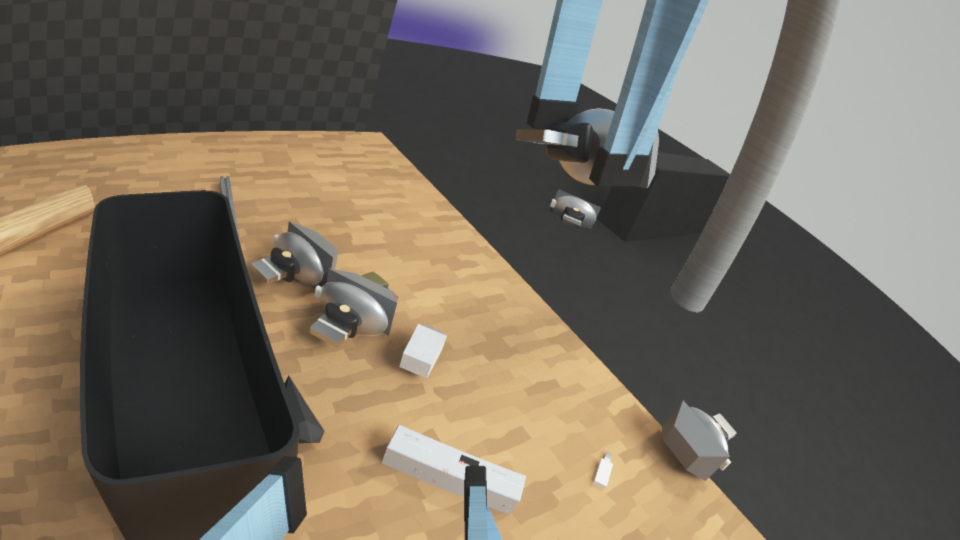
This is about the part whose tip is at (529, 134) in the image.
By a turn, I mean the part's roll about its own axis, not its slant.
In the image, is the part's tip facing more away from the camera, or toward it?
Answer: Toward

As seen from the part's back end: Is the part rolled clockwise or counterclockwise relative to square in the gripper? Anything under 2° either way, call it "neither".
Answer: Clockwise
